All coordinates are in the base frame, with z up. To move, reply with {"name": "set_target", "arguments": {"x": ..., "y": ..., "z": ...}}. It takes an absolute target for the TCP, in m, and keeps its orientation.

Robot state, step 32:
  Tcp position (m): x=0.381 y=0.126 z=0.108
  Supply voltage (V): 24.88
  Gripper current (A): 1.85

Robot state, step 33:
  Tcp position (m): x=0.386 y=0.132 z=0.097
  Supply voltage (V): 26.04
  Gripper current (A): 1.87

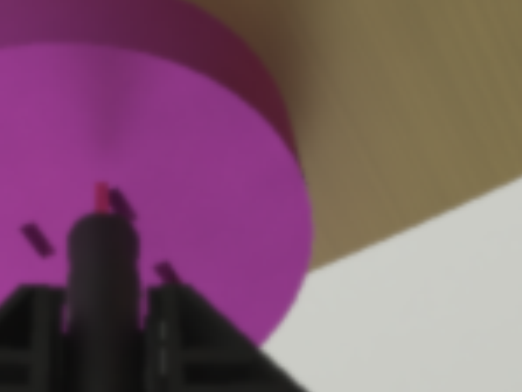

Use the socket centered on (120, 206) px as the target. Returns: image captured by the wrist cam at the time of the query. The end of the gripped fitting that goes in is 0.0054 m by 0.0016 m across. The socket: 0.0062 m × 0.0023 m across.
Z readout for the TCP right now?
0.097

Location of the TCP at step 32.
x=0.381 y=0.126 z=0.108
